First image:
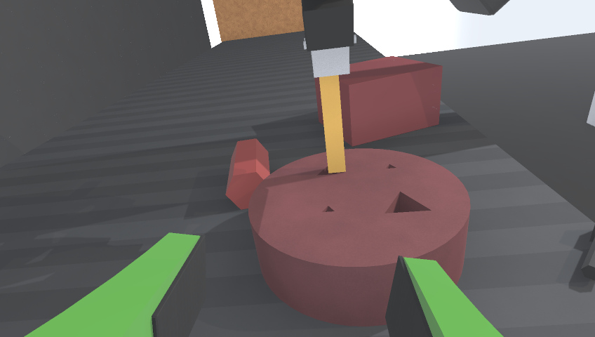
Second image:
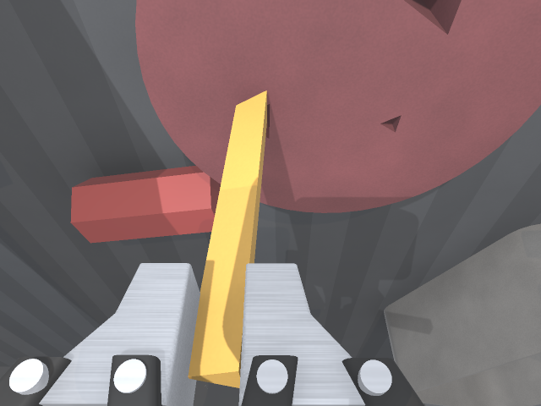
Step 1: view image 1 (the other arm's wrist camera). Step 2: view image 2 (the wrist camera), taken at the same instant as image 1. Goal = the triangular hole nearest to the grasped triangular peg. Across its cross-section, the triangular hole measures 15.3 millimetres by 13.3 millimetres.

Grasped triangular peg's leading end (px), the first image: [336, 170]
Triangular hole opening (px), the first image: [327, 171]
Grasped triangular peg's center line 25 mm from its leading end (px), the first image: [334, 137]
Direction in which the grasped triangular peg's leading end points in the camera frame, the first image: [0.12, 0.91, 0.40]
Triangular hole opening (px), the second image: [257, 121]
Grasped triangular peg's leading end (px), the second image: [256, 106]
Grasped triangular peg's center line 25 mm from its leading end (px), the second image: [250, 154]
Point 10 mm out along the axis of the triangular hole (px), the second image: [256, 139]
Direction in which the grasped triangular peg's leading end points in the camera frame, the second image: [0.05, -0.76, 0.65]
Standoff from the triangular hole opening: 0 mm
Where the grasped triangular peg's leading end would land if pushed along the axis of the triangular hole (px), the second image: [256, 105]
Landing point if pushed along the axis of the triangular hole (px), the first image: [336, 170]
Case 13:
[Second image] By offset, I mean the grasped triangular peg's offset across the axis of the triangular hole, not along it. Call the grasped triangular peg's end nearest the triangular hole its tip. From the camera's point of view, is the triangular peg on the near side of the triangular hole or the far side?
The near side.
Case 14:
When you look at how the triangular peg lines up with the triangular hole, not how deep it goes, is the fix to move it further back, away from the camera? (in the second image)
Yes
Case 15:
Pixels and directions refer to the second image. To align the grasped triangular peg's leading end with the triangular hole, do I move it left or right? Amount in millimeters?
1 mm right
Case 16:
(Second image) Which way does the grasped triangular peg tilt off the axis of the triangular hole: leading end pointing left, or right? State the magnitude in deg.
3° right
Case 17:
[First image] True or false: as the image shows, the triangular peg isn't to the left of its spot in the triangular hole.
True
